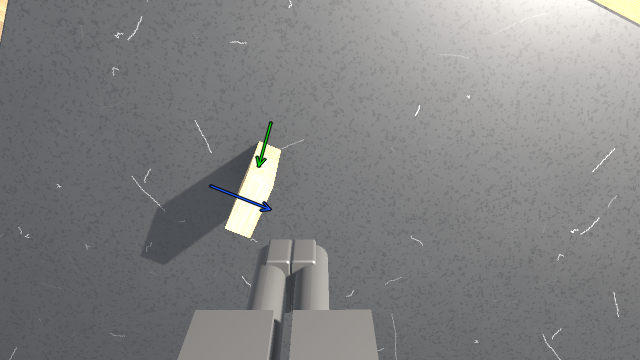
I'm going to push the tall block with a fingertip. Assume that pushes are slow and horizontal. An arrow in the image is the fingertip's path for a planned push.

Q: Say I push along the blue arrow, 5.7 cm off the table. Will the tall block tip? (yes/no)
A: yes
